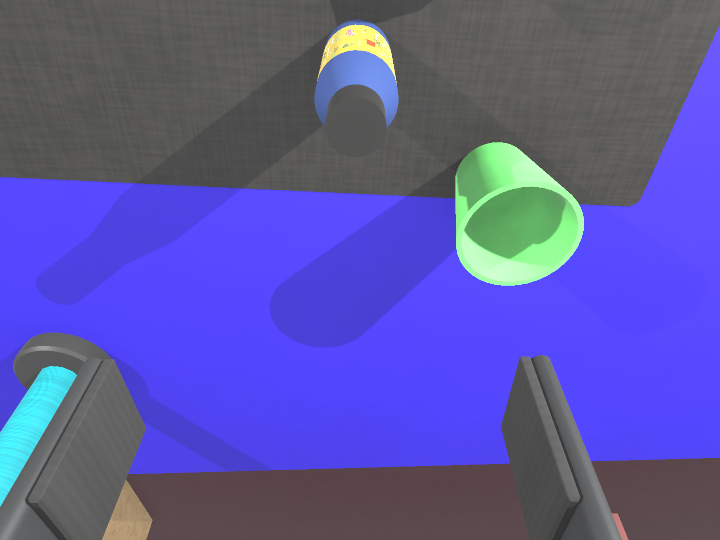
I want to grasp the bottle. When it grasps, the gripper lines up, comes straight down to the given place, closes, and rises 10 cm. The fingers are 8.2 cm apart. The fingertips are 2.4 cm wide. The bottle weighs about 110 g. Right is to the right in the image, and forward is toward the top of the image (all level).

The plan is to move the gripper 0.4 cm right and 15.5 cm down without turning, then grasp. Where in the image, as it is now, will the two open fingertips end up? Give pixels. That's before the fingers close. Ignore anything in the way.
[263, 125] and [439, 123]

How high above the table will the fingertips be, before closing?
11.4 cm

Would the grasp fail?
No

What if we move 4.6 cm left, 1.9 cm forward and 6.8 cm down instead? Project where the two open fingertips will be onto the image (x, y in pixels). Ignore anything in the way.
[44, 173] and [314, 171]

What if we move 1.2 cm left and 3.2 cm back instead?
[120, 474] and [438, 473]

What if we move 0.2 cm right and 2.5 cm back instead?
[169, 457] and [499, 456]

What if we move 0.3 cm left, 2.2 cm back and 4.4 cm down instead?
[194, 326] and [453, 325]
